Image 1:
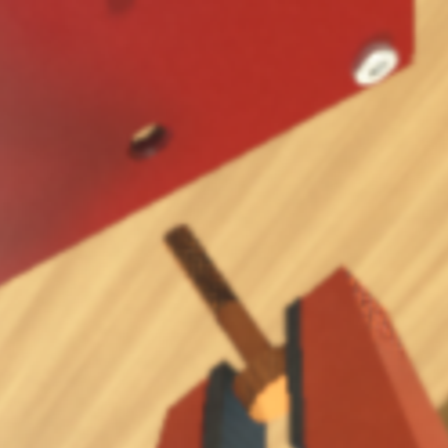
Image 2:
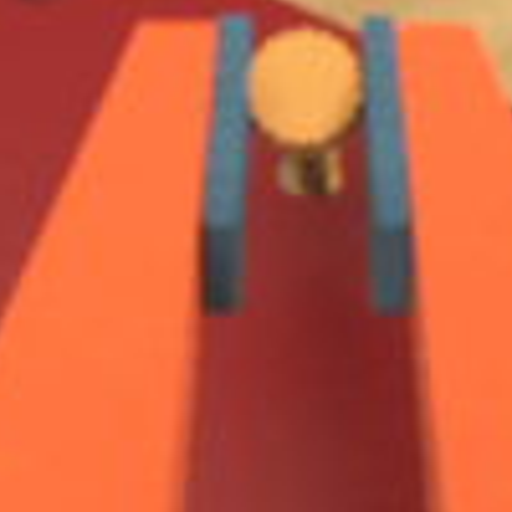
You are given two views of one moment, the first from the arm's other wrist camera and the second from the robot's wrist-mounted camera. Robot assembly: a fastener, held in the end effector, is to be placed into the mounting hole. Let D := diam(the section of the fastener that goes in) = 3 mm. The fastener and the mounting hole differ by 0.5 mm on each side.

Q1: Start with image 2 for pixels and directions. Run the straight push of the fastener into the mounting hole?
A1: Not yet. Tilt the fastener's tail end 3 deg right and 3 deg farther from the camera, pivoting on its tip. Shift the fastener 1.1 mm left and 5.3 mm farther from the camera. Then slide it straight in.
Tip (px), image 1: (175, 234)
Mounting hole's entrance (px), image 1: (150, 142)
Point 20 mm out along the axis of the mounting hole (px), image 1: (252, 300)
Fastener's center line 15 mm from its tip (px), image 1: (259, 356)
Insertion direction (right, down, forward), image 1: [-0.52, -0.77, 0.36]
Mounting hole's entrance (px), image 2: (303, 166)
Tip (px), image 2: (319, 178)
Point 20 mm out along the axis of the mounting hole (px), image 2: (303, 60)
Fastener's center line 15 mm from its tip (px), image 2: (307, 108)
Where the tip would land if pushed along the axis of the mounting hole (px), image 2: (318, 237)
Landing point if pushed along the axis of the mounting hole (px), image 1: (112, 135)
